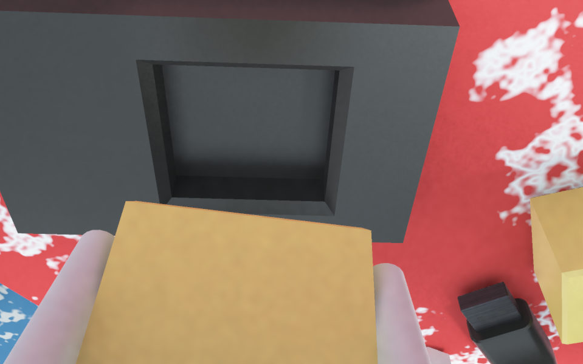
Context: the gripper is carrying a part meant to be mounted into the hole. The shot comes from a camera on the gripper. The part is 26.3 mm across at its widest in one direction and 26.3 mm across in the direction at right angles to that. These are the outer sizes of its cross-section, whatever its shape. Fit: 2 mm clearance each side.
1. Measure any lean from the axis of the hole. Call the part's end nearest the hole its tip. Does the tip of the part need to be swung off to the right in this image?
No.
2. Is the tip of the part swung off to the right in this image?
Yes.
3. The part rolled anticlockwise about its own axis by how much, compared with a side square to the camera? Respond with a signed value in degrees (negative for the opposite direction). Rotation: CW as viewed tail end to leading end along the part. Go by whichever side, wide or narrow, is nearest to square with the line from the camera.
0.0
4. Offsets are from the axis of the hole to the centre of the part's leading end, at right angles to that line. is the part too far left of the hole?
no
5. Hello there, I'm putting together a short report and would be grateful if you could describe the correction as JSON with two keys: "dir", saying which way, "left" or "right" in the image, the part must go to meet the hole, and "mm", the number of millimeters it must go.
{"dir": "left", "mm": 1}
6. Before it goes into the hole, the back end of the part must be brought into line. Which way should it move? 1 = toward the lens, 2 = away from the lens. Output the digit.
1
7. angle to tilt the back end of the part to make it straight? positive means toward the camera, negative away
+5.9°
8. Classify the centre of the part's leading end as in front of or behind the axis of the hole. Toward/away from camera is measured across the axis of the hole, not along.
in front
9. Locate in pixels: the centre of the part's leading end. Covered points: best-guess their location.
[242, 274]
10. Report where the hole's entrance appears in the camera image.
[246, 147]
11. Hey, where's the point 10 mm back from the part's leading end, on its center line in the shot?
[233, 349]
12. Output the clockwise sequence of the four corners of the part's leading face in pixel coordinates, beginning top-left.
[136, 200], [361, 227], [323, 329], [149, 310]
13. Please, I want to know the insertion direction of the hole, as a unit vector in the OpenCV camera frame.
[0.00, -0.69, 0.73]
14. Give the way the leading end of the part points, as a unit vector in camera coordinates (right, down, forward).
[0.05, -0.75, 0.66]
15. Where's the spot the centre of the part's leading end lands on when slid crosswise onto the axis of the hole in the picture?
[232, 310]
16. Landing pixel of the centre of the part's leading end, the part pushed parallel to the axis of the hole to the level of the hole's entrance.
[255, 110]
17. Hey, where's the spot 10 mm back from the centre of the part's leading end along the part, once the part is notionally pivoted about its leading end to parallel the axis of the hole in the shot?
[237, 345]
